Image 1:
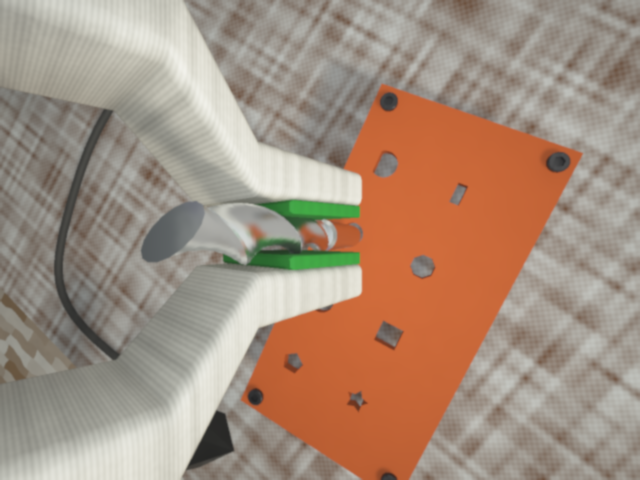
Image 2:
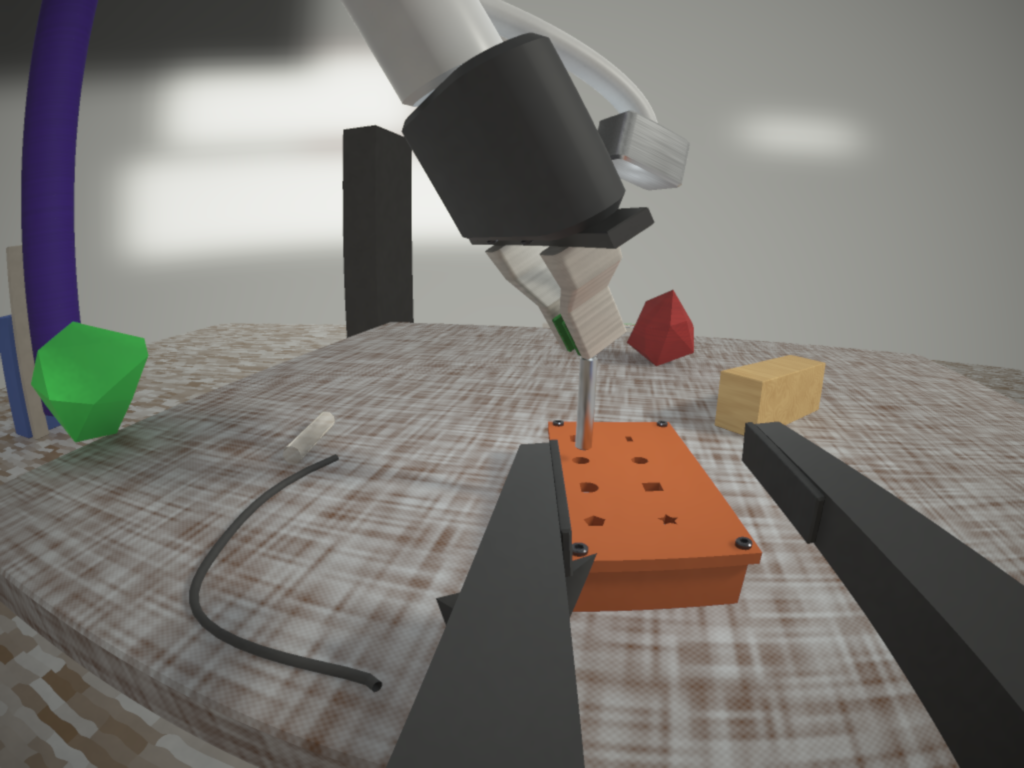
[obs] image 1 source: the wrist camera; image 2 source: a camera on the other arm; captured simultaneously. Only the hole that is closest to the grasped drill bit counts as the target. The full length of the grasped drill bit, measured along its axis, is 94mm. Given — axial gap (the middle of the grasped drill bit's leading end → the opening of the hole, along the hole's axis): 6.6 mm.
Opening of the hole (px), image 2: (580, 460)
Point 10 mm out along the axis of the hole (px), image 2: (581, 440)
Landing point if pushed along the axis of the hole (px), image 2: (582, 460)
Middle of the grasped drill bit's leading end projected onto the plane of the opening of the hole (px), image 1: (353, 236)
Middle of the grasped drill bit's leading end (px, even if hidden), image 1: (350, 236)
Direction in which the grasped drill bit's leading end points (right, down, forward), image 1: [0.25, -0.01, 0.97]
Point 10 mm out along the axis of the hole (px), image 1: (347, 233)
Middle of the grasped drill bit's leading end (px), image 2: (583, 447)
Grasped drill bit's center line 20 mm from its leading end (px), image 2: (586, 406)

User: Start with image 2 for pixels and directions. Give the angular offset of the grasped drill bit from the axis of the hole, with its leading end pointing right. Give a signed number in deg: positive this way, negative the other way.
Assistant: -0.5
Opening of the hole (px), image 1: (352, 233)

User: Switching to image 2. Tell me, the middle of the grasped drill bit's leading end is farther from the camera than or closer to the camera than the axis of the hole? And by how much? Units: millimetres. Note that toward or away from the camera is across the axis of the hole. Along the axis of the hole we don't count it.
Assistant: 0.5 mm closer

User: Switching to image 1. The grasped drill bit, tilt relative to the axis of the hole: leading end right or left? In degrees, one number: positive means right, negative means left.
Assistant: -0.7
